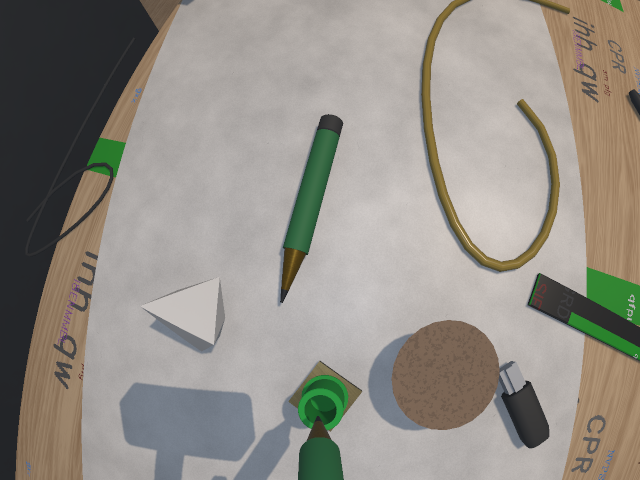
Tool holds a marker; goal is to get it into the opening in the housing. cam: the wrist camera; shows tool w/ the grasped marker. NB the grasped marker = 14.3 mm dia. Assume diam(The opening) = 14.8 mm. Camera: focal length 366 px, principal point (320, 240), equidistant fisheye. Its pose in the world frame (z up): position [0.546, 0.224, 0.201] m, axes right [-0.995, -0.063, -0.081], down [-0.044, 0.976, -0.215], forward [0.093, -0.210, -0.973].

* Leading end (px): (318, 417)
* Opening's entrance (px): (320, 410)
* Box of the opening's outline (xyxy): [304, 395, 336, 425]
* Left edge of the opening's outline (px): (304, 409)
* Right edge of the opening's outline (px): (336, 410)
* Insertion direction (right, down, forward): [0.08, 0.22, 0.97]
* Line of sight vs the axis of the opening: 14.9°
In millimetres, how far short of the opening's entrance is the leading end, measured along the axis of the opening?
Hard to tell when looking along the axis: probably 10 to 28 mm. A side view would settle it.
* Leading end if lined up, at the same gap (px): (318, 417)
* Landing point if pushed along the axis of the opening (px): (320, 410)
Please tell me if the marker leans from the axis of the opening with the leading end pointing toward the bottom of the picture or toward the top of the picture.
Up
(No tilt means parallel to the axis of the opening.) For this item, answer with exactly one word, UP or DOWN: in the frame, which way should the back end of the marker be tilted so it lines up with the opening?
UP
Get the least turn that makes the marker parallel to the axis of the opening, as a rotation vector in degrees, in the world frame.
[12, 7, 0]
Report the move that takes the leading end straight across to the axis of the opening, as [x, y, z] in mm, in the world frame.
[0.0, 0.0, 0.0]
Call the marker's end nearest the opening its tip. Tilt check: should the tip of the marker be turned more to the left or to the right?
right
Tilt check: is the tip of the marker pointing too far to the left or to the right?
left
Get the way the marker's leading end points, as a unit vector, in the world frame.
[0.12, -0.21, -0.97]
